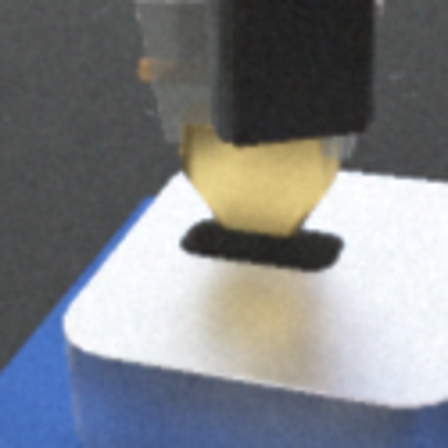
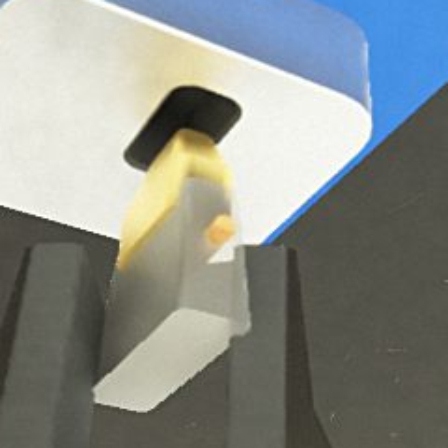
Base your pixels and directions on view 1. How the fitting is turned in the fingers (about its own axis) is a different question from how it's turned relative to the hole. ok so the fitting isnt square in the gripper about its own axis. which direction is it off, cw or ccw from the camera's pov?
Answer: cw
